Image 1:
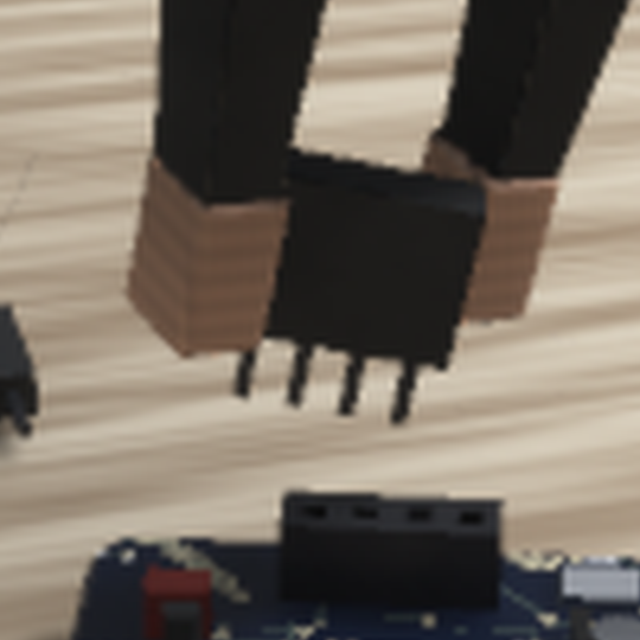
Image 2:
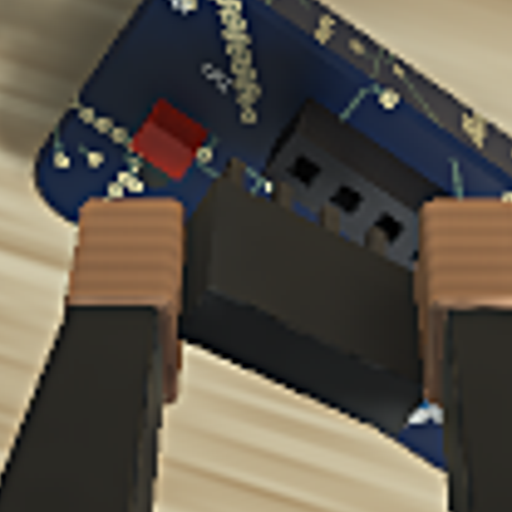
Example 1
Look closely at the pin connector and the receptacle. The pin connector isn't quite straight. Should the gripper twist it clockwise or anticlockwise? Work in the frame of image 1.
clockwise

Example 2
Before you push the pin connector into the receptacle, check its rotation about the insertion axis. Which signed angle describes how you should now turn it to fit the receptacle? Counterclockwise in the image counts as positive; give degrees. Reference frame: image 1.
-4°

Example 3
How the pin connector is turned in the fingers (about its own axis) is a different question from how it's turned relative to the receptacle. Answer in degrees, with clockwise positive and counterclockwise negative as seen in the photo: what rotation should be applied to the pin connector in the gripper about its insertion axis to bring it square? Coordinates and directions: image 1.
-30°

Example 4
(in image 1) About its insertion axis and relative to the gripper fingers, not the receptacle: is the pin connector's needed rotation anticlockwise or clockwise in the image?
anticlockwise

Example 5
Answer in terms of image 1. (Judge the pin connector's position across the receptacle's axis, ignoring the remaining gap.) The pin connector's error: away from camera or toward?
Away from the camera.

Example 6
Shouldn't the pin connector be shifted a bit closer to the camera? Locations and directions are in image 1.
Yes

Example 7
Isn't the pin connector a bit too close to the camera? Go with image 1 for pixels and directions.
No

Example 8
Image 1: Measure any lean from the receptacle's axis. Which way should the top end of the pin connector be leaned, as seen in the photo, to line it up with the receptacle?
Left

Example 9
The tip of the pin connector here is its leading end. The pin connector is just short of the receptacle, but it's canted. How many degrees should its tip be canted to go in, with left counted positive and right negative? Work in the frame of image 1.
-11°

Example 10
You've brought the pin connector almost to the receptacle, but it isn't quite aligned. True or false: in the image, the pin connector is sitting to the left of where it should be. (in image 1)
True
